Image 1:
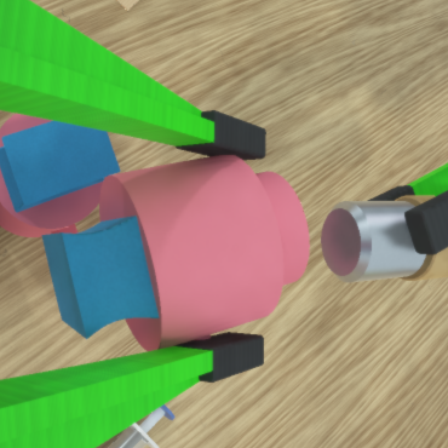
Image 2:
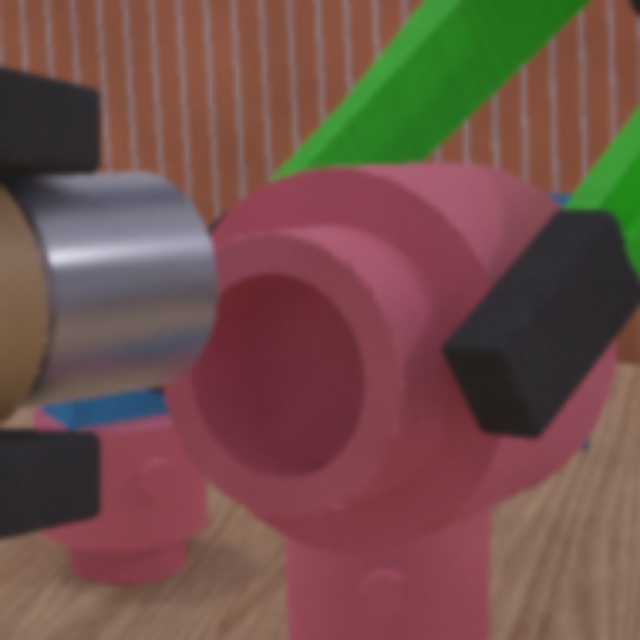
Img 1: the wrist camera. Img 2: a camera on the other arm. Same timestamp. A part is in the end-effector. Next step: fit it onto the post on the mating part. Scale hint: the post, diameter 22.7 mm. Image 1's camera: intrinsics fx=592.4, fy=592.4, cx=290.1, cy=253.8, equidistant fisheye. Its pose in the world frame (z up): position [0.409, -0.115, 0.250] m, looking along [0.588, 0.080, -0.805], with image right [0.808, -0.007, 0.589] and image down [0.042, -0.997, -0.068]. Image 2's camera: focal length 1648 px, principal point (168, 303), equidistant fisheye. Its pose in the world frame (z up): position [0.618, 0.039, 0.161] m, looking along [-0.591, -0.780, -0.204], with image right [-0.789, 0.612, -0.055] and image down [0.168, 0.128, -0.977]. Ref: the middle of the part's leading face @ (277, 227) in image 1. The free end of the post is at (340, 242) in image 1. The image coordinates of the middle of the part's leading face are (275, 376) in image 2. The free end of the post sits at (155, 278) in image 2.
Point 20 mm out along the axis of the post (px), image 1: (277, 245)
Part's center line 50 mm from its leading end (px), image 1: (105, 270)
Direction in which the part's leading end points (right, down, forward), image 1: [0.84, -0.23, 0.50]
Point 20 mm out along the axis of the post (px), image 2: (284, 264)
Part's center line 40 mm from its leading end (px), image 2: (442, 337)
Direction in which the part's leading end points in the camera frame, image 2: [-0.60, 0.09, -0.79]
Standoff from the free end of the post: 12.8 mm
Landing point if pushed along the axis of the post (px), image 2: (191, 391)
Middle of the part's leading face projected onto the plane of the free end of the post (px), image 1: (315, 226)

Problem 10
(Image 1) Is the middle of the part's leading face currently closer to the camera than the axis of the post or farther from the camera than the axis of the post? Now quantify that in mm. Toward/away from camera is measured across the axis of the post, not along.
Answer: Farther, 11.7 mm

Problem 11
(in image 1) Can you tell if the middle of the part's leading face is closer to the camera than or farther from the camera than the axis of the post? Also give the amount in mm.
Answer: Farther, 11.7 mm

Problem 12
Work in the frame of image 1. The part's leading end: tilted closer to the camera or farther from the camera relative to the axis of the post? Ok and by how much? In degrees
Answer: Closer, 0.3 deg

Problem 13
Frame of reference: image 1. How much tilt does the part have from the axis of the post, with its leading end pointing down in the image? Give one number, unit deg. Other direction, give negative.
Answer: -10.0

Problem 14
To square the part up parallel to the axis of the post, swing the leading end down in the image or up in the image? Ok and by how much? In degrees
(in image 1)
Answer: Down, 10.0 deg

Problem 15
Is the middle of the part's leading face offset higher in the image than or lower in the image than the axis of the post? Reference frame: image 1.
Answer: Higher

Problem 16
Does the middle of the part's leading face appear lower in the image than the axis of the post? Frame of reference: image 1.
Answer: No
